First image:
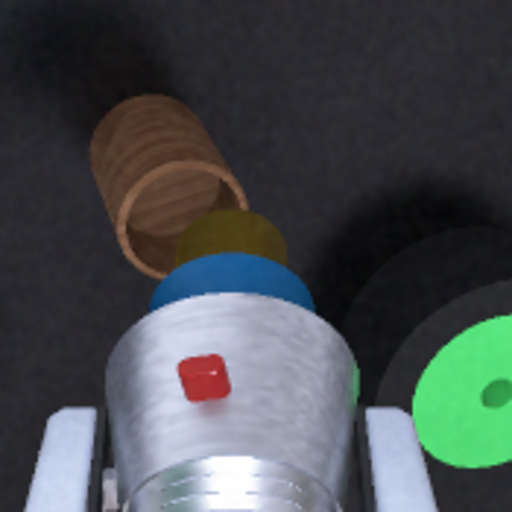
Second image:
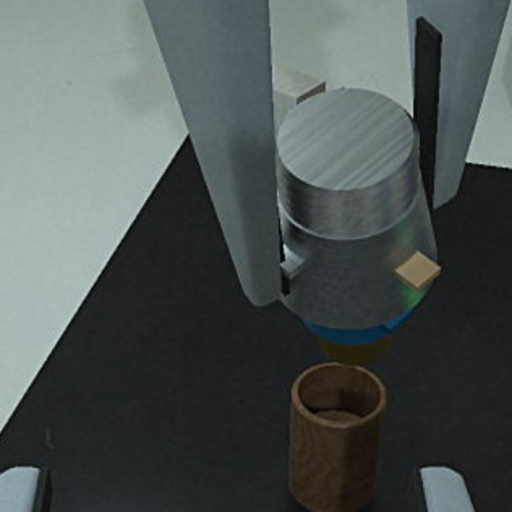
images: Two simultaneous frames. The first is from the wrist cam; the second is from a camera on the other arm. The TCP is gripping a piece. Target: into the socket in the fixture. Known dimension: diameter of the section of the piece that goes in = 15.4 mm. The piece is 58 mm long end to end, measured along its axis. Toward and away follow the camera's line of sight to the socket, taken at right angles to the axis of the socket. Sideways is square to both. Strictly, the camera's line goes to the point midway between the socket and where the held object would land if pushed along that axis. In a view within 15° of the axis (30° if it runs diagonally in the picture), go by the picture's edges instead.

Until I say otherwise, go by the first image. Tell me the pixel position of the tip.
x=231, y=250
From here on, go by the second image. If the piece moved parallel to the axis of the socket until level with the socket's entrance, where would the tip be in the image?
x=350, y=382
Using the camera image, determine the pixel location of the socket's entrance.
x=339, y=392
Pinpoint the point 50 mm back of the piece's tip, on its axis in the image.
x=346, y=173
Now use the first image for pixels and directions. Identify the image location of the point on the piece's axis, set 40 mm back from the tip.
x=231, y=471
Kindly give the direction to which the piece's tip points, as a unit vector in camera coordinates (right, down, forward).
[0.00, -0.66, 0.76]
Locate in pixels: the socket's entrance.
x=184, y=223
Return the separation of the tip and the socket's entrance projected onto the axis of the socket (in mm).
12.9 mm
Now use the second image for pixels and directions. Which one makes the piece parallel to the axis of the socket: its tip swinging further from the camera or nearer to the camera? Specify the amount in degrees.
Nearer, 17.9°
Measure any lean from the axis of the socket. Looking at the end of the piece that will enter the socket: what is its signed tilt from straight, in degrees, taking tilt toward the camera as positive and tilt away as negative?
-17.9°
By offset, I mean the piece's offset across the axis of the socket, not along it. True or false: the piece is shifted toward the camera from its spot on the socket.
False
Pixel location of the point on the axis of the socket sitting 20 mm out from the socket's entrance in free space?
x=345, y=319
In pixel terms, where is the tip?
x=355, y=335
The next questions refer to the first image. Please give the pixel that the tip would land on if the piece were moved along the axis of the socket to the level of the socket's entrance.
x=210, y=210
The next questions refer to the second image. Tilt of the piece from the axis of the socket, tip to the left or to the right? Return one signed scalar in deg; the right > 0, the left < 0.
+4.4
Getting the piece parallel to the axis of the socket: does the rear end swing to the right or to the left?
Right
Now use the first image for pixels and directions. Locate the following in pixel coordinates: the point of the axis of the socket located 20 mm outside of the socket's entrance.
x=216, y=287
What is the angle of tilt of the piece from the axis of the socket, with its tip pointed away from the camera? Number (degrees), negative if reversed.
-5.3
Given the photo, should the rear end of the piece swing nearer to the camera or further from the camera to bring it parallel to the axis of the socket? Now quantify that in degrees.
Nearer, 5.3°
